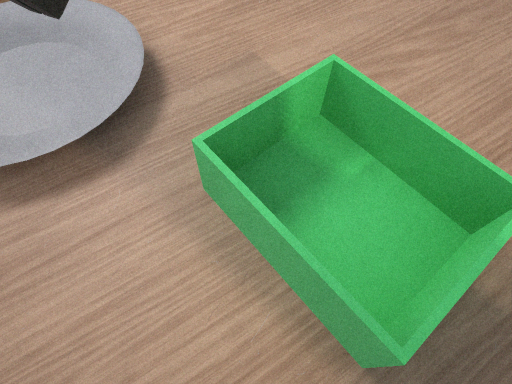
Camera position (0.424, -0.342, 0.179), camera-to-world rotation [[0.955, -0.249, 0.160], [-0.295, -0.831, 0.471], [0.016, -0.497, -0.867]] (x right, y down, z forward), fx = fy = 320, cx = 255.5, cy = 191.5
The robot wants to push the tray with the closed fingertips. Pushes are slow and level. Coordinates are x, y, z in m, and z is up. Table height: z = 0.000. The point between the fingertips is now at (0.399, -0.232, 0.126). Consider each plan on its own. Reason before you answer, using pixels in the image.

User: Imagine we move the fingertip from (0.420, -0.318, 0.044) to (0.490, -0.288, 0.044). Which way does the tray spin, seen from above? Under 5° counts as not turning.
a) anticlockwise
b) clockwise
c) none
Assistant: Center of mass: (343, 198)
Path: (222, 313) to (349, 204)
Looking along the push, its line passes 0.009 m right of the center of mass.
Pushing on the right turns it counterclockwise.
Answer: a

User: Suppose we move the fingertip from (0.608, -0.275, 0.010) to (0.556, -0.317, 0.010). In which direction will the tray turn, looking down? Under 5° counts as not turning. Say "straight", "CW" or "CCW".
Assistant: Center of mass: (343, 198)
Path: (492, 164) to (461, 246)
Looking along the push, its line passes 0.068 m left of the center of mass.
Pushing on the left turns it clockwise.
Answer: CW

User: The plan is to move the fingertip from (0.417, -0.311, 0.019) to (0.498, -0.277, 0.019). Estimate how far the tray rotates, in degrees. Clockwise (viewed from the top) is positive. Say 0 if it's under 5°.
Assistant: Center of mass: (343, 198)
Path: (217, 308) to (341, 204)
Looking along the push, its line passes 0.002 m right of the center of mass.
That leaves almost no lever to turn it.
Answer: 0
